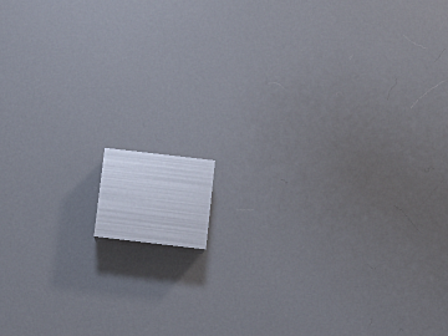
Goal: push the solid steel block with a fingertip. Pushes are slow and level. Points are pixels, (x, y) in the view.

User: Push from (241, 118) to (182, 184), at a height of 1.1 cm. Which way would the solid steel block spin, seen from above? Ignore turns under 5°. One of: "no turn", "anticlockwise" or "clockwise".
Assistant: clockwise
